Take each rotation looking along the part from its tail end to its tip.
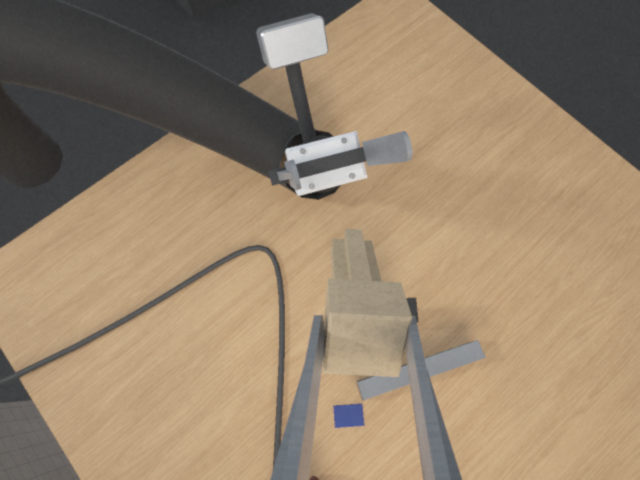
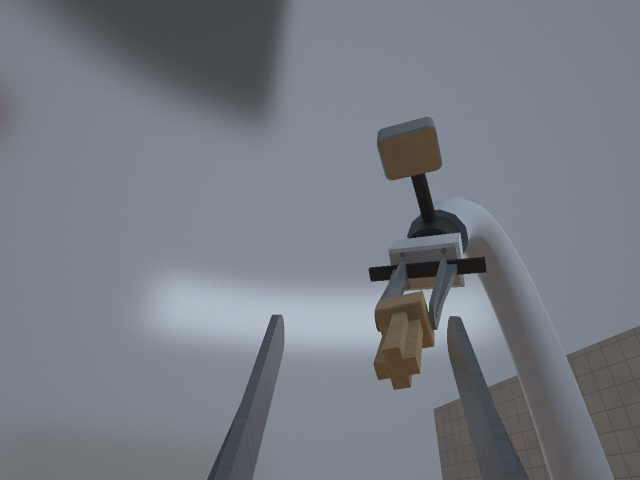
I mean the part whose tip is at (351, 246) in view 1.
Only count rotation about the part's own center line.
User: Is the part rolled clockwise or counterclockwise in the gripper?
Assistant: clockwise
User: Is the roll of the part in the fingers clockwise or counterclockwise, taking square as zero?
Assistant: clockwise
